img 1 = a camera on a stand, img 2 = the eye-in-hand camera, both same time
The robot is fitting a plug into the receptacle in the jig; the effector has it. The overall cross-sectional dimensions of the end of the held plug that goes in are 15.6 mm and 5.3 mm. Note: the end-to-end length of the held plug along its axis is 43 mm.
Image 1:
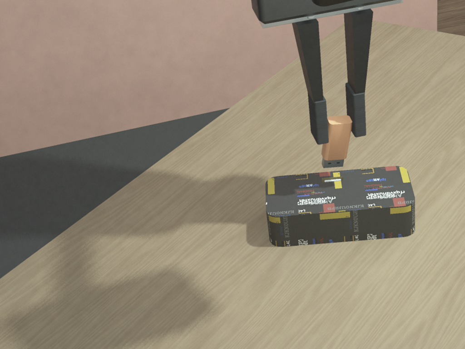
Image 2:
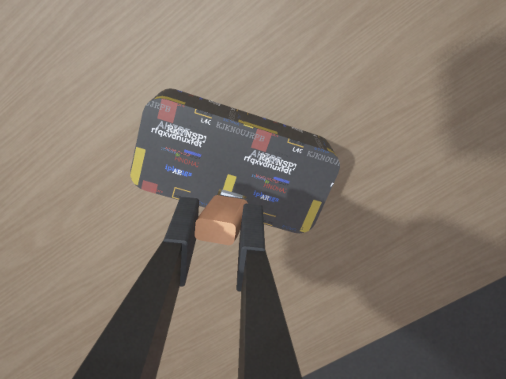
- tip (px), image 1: (332, 165)
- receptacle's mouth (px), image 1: (332, 179)
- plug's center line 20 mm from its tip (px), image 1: (335, 144)
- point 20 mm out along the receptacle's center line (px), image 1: (331, 157)
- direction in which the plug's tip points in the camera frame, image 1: [-0.05, 0.77, 0.63]
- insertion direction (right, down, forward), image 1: [0.12, 0.83, 0.54]
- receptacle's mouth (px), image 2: (231, 196)
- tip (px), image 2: (232, 201)
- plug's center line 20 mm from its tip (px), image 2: (225, 213)
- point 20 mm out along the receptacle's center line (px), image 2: (229, 213)
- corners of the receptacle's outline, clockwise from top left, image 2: (219, 188), (246, 196), (243, 205), (216, 197)
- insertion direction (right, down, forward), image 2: [-0.01, -0.42, 0.91]
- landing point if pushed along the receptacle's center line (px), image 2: (234, 188)
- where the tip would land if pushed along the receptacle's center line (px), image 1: (333, 183)
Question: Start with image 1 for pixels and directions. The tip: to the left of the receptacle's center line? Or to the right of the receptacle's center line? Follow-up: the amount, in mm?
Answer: 0.4 mm right
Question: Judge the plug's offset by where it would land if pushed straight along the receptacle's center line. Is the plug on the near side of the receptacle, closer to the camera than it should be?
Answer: Yes
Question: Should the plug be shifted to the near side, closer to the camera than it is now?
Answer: No
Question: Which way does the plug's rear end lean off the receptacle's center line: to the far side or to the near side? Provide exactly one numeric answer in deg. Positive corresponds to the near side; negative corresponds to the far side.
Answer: 5.7
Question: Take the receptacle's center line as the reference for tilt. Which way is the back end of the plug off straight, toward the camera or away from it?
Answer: Toward the camera, by 5.7°.
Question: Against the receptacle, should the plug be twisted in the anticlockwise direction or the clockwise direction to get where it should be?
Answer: clockwise
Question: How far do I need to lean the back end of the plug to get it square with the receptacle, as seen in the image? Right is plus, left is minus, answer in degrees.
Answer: -10.1°
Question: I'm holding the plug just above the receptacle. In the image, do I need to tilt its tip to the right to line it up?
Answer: Yes
